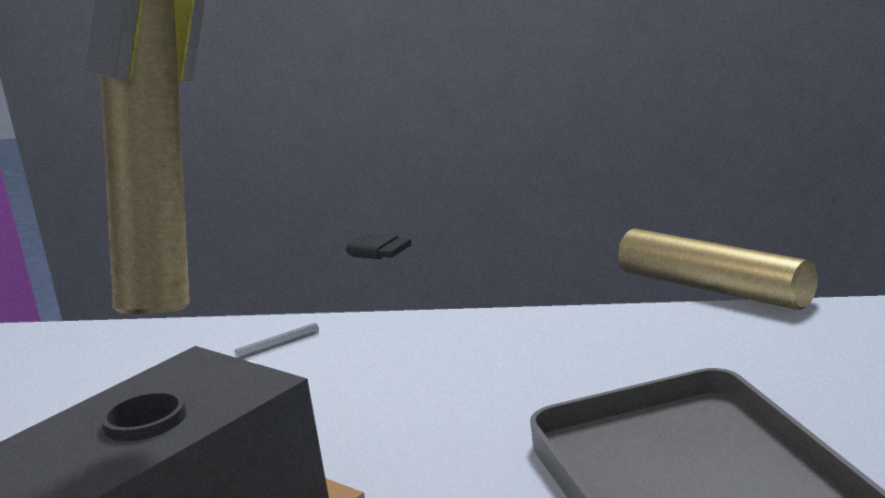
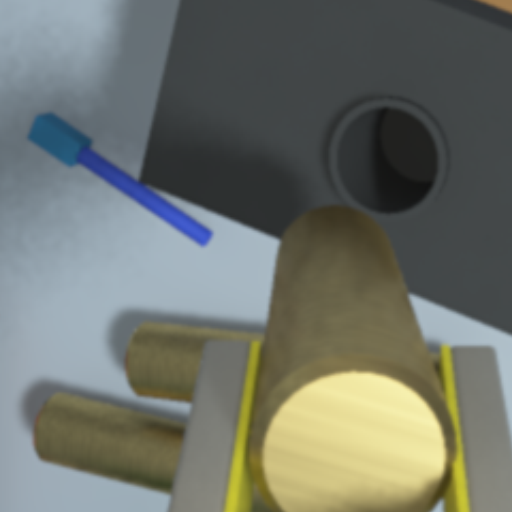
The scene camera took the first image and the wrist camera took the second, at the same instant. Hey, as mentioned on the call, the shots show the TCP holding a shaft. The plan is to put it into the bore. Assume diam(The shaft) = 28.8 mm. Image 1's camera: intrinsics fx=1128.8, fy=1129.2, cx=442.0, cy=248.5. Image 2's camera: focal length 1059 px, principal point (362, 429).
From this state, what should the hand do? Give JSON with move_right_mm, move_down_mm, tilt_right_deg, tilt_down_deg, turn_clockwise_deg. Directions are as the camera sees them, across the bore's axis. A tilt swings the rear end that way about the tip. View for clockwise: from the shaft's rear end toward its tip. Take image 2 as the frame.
{"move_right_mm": 2.0, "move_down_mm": -17.4, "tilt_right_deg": -17, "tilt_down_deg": 2, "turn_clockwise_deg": 0}
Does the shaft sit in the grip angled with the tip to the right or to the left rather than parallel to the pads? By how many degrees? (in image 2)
2° left
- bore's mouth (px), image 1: (142, 409)
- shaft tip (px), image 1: (152, 310)
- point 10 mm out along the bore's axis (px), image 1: (137, 387)
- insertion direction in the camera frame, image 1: [0.12, 0.94, 0.33]
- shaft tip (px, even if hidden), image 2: (334, 262)
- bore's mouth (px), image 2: (387, 161)
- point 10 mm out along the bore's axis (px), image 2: (378, 167)
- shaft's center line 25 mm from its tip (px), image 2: (337, 287)
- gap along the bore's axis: 45.7 mm
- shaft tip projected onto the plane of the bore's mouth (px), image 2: (379, 223)
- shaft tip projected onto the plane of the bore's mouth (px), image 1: (175, 415)
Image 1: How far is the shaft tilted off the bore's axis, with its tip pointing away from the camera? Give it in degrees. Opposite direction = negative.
-15
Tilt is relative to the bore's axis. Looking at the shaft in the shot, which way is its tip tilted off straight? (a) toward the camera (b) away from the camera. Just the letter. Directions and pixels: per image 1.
a
